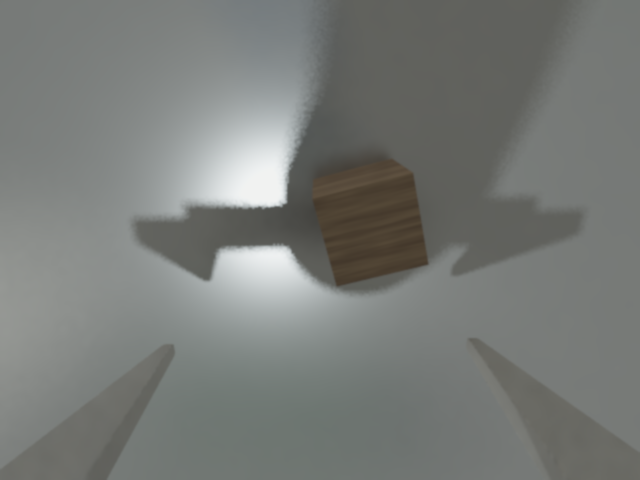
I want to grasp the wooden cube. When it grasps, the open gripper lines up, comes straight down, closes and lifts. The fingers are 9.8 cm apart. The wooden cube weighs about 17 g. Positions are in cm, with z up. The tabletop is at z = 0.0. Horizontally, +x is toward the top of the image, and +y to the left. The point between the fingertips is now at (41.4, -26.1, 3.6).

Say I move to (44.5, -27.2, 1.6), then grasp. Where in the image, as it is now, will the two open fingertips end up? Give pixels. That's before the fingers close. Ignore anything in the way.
(213, 240) and (487, 235)

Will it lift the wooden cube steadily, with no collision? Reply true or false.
true
